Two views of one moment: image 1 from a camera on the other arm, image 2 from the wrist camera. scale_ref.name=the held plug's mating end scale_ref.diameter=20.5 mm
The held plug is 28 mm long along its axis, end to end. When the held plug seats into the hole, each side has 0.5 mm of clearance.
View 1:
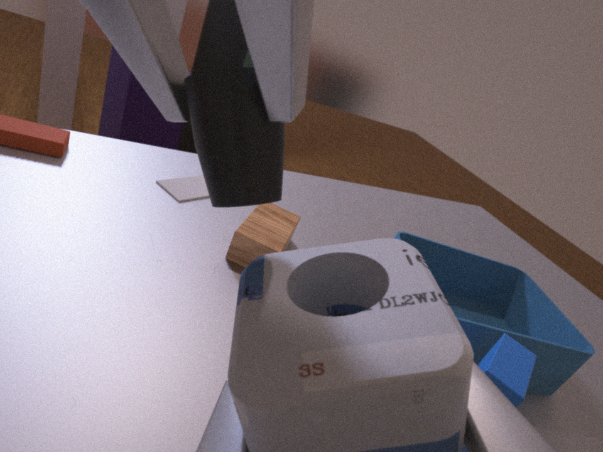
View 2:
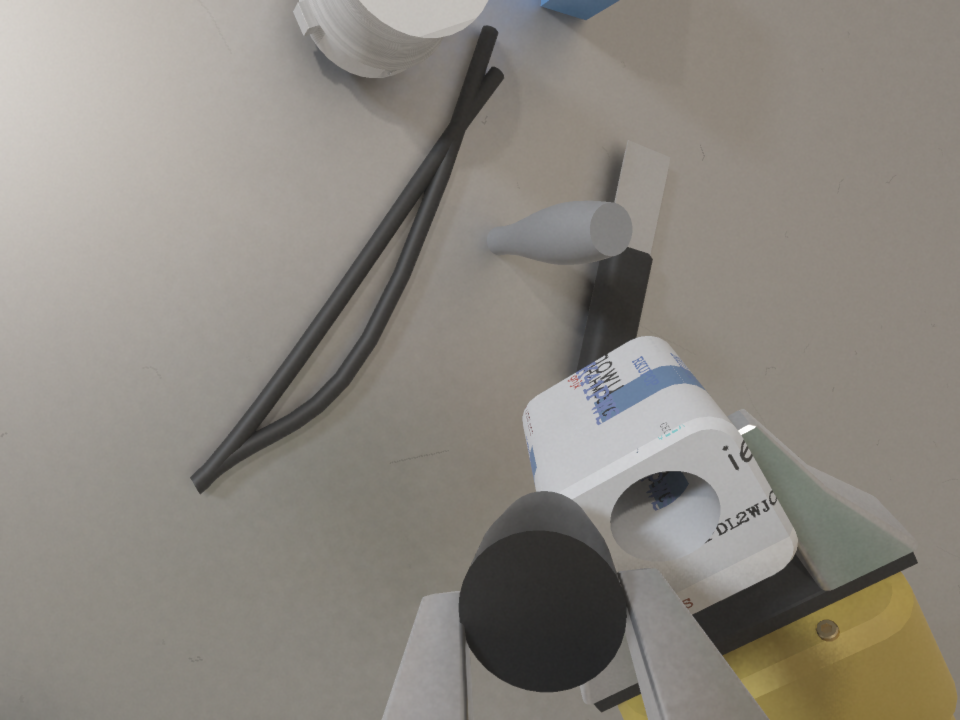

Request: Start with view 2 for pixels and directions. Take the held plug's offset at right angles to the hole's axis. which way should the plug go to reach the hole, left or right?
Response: right
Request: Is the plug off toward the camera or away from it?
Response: toward
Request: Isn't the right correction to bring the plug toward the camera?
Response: No
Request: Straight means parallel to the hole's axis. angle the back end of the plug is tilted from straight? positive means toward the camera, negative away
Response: +21°
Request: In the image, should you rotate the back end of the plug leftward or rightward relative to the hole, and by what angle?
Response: Rightward, 2°
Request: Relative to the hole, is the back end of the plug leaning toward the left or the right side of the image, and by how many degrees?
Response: Toward the left side, 2 degrees
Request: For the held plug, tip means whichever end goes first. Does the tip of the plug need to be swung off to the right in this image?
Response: No.
